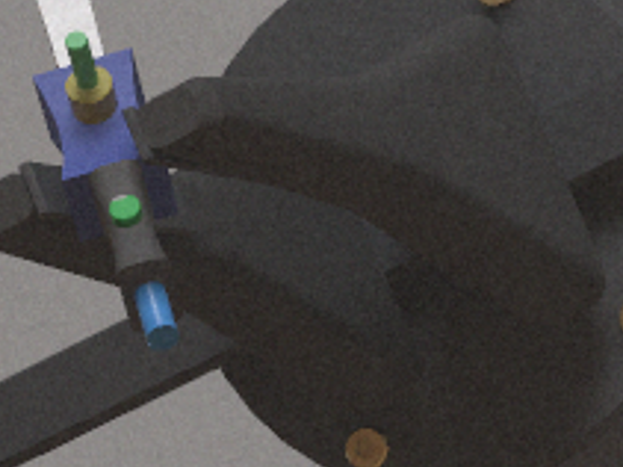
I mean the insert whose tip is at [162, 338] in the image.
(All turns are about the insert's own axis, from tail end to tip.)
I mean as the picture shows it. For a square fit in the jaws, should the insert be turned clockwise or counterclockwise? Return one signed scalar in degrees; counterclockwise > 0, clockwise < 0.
23
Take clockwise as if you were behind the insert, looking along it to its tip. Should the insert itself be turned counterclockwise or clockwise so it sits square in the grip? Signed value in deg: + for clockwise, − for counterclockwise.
23
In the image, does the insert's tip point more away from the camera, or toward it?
toward
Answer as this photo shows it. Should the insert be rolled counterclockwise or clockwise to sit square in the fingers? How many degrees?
counterclockwise, 23°
